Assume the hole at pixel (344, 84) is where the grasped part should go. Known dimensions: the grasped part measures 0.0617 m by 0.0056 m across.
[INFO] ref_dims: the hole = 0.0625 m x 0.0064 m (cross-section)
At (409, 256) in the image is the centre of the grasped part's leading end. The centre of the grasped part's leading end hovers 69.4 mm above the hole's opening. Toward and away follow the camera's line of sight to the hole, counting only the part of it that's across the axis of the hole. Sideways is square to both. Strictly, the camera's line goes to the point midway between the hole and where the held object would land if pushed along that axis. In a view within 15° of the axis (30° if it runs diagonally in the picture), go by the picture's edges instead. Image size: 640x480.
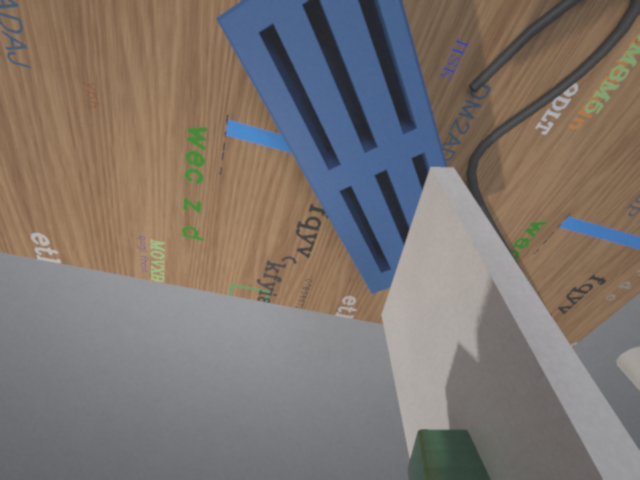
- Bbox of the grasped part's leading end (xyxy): [381, 166, 453, 314]
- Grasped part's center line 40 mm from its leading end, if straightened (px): (459, 380)
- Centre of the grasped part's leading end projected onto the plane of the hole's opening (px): (373, 168)
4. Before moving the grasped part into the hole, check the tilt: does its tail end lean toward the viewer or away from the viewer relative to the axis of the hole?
Away
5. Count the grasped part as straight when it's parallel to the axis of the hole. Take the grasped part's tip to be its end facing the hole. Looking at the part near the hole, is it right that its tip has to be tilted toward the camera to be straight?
No
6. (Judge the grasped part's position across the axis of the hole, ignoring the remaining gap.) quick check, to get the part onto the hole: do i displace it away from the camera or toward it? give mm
toward the camera, 40.0 mm
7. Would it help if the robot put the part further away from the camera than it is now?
No
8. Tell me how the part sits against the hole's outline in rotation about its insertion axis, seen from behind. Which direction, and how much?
Clockwise, 29 degrees
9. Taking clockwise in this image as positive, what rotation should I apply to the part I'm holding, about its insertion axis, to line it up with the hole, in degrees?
-29°
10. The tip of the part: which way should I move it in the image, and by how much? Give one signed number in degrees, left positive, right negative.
3°
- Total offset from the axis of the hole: 40.1 mm
